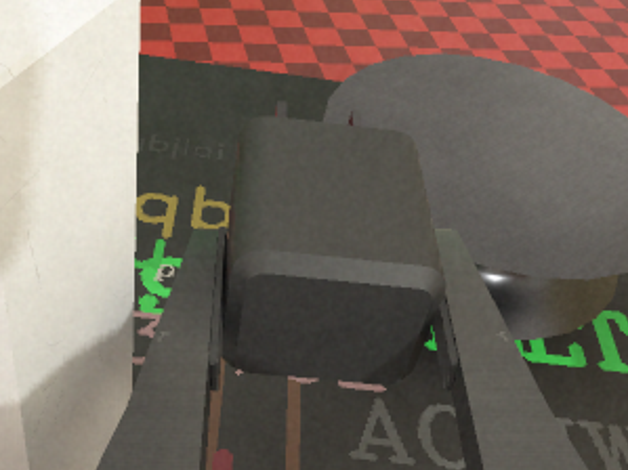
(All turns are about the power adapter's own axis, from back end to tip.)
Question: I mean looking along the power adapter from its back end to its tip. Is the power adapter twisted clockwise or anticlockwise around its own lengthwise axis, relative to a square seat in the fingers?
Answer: Clockwise
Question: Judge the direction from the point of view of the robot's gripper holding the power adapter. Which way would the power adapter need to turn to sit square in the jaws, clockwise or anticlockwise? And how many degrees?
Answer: Anticlockwise, 8°
